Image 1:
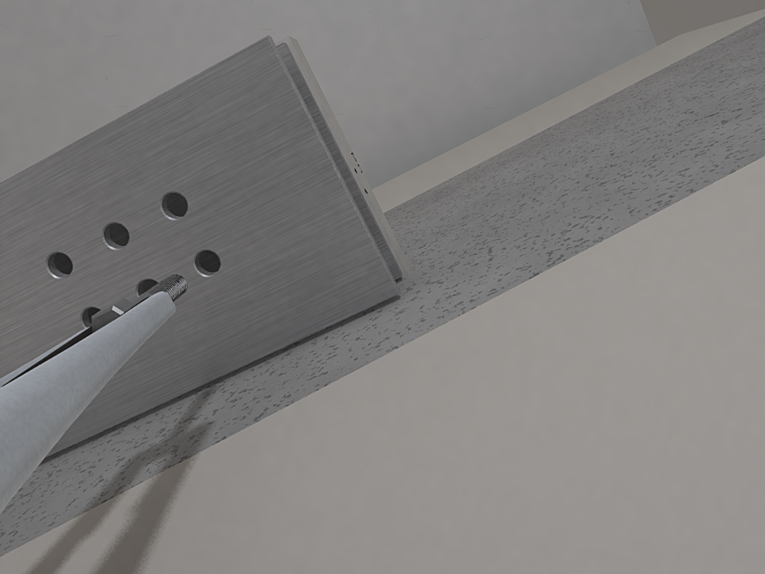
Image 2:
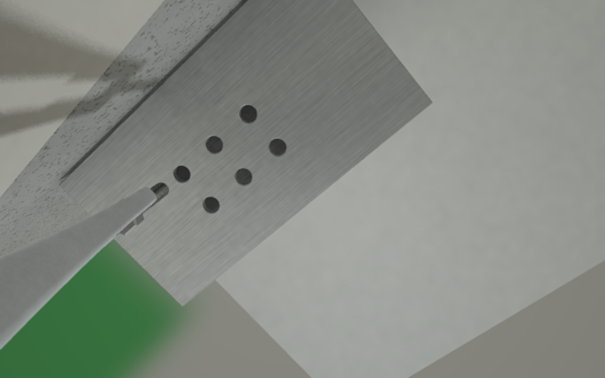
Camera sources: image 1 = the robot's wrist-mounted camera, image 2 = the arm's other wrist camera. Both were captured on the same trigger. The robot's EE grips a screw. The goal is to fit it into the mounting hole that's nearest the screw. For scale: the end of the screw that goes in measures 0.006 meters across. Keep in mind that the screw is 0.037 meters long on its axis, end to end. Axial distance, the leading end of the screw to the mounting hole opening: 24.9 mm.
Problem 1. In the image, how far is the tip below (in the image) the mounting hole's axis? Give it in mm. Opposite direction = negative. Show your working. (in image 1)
Tip at [176, 284], mounting hole at [207, 263]
Gap along the axis ≈ 24.9 mm
Pushed straight in, it lands at [206, 262]
Its miss has a component of 0.7 px up in the image
Scale that way ≈ 3.3 px/mm
Offset = 0.7 / 3.3 = 0.2 mm
Answer: -0.2
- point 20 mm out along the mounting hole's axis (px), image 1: [183, 280]
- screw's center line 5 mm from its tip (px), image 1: [169, 289]
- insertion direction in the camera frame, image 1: [0.05, -0.26, 0.96]
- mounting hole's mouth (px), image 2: [181, 174]
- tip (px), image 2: [162, 189]
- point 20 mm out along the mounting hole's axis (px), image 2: [165, 185]
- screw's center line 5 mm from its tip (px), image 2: [157, 192]
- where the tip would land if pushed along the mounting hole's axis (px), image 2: [181, 174]
